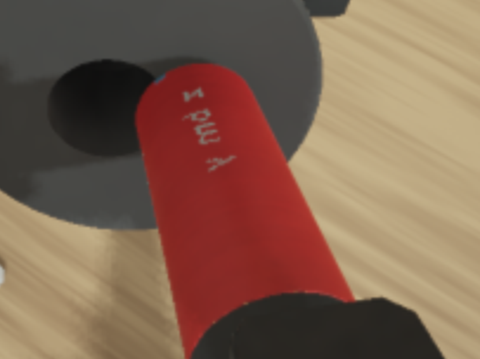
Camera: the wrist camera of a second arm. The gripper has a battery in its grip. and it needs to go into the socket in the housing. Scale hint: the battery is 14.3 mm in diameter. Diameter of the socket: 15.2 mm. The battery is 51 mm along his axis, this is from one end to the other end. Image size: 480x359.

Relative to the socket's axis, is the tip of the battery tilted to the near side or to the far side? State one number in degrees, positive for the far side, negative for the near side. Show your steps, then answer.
If it were straight, the battery would be seen about 39° from end-on
It's seen about 36° from end-on
Its rear end leans 39 - 36 = 3° to the near side, so its tip points to the far side
Answer: 3

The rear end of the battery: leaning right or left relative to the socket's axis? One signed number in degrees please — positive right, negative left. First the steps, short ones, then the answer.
Tip at (194, 113)
20 mm back along its center line: (237, 234)
If it were straight, that would be at (213, 246)
The difference has a component of 23.5 px right
At about 10.69 px/mm, that's 23.5 / 10.69 = 2.2 mm
Its rear end leans asin(2.2 / 20) = 6° that way, so its tip points left
Answer: 6

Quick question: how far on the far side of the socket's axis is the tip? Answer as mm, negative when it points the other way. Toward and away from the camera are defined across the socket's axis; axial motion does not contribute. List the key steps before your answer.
Tip at (194, 113), socket at (108, 110)
Gap along the axis ≈ 2.1 mm
Pushed straight in, it lands at (193, 102)
Its miss has a component of 3.7 px to the near side
Scale that way ≈ 6.47 px/mm
Offset = 3.7 / 6.47 = 0.6 mm
Answer: -0.6
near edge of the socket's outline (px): (103, 59)
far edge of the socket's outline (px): (112, 156)
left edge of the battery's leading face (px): (135, 120)
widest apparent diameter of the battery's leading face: 119 px
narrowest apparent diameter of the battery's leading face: 97 px
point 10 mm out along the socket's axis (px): (106, 166)
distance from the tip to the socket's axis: 10.5 mm
